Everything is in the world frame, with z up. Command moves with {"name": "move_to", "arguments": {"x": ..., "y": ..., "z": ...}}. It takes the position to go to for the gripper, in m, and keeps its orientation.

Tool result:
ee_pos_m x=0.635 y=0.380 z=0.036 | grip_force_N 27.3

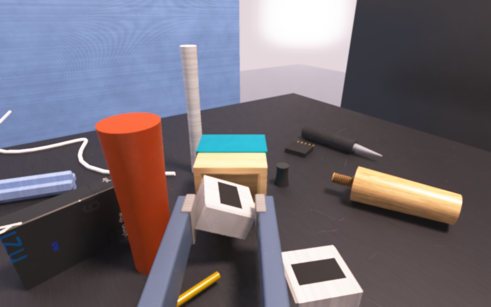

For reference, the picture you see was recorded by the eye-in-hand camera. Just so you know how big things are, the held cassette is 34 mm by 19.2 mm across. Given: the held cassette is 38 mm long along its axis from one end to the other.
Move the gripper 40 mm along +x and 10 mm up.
{"name": "move_to", "arguments": {"x": 0.675, "y": 0.380, "z": 0.046}}
